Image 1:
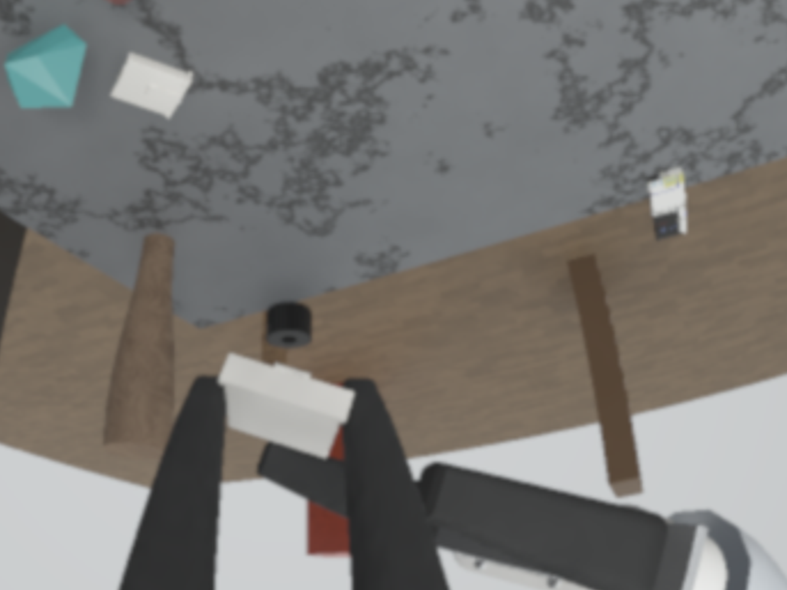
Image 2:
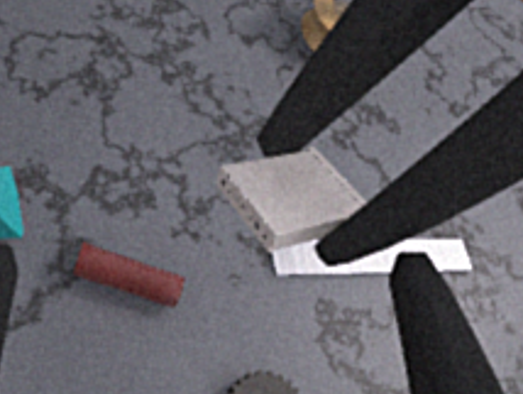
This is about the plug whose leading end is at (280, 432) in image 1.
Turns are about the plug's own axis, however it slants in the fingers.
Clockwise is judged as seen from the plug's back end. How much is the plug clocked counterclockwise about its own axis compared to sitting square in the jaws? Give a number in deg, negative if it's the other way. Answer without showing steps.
-18

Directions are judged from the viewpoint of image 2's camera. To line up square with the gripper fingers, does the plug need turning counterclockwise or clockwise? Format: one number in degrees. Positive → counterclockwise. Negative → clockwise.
-18

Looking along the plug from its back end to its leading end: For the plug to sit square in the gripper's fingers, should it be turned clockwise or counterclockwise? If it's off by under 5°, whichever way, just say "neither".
Counterclockwise

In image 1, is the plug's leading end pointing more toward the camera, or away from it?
Away
